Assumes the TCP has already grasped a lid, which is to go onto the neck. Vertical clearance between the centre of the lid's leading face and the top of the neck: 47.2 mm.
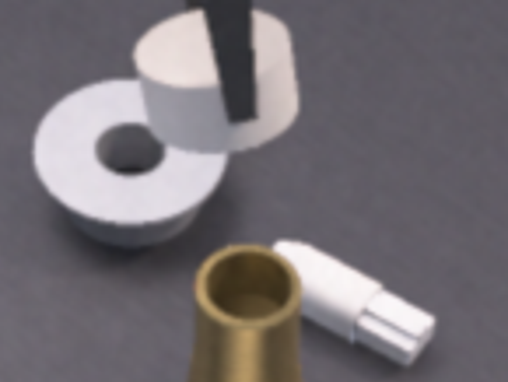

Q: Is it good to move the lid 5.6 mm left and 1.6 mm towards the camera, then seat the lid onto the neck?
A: Not yet. That move goes the wrong way. Tilt the lid's upper end 9.2° right and 15.7° towards the camera, pivoting on its lower end. Move the lid 5.6 mm right and 1.6 mm towards the camera. Then push it straight on.

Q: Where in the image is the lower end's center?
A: [223, 112]

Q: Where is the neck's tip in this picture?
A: [248, 285]

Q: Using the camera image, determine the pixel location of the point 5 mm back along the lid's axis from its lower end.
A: [219, 88]

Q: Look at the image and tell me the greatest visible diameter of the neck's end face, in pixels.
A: 103

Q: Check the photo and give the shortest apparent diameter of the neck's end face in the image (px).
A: 81

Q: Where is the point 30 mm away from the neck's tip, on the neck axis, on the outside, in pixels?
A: [253, 185]

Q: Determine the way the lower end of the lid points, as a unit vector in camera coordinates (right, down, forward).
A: [0.05, 0.78, 0.62]

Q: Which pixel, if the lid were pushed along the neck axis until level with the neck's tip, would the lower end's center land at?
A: [219, 277]
